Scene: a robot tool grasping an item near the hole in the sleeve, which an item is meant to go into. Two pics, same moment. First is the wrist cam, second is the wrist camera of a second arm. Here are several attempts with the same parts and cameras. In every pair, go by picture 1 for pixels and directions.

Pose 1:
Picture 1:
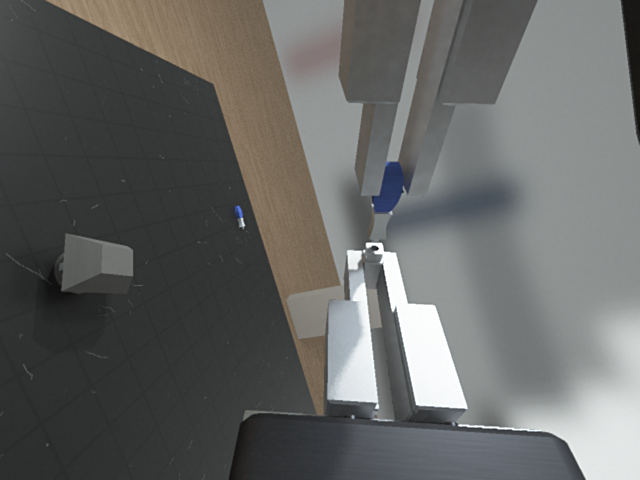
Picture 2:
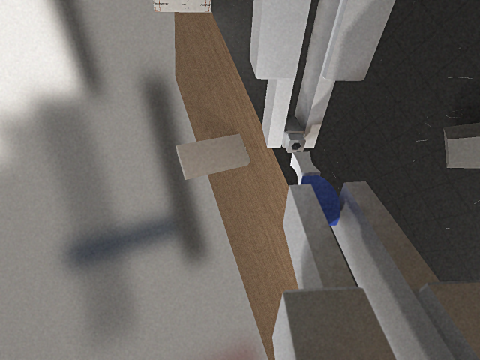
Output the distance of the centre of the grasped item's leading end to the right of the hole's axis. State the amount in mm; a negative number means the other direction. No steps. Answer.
-1
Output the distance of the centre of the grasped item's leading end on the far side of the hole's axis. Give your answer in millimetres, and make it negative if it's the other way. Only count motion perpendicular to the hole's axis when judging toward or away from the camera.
2
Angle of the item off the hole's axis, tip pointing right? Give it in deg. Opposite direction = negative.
0
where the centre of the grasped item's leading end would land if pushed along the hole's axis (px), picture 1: (373, 245)

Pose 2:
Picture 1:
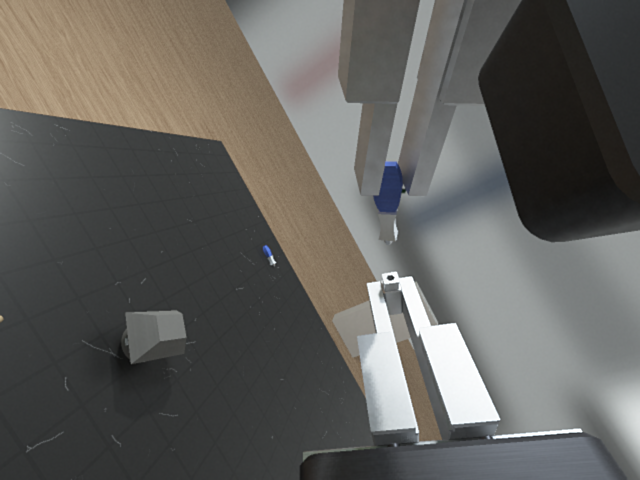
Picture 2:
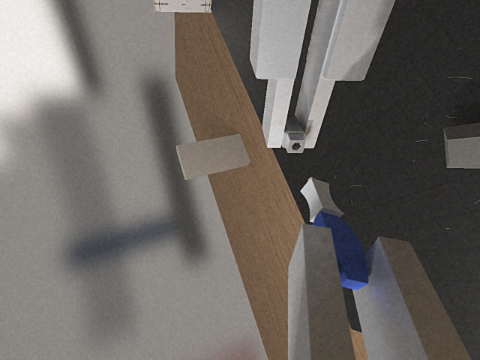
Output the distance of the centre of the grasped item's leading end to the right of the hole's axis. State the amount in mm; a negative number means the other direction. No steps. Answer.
0
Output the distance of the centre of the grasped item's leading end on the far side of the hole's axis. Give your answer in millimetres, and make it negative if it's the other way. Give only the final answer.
0
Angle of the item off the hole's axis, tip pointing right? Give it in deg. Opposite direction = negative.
-3
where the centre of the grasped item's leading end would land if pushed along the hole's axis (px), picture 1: (390, 277)
